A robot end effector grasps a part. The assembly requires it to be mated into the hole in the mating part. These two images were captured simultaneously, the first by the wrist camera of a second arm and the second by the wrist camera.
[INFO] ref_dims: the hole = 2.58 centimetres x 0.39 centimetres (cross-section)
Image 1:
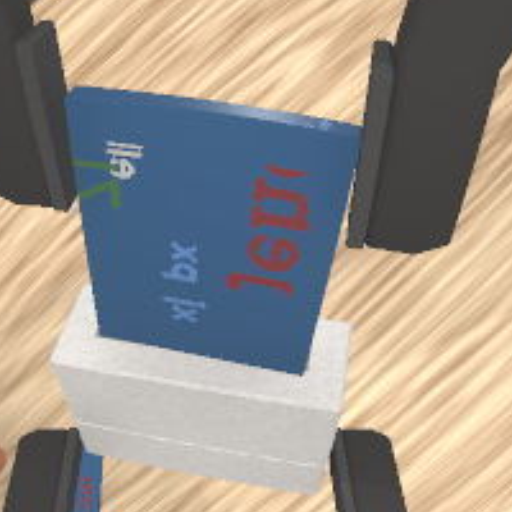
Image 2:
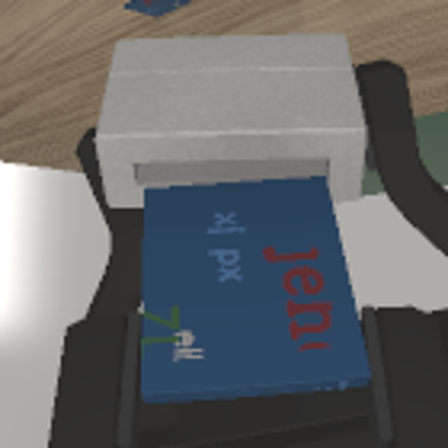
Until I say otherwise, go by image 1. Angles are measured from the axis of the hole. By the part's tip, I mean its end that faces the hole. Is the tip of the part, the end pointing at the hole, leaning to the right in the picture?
No
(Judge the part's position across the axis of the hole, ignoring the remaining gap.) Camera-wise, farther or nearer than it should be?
Nearer
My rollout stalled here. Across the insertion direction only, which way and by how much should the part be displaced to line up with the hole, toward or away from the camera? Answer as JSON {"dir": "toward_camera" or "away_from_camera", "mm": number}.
{"dir": "away_from_camera", "mm": 2}
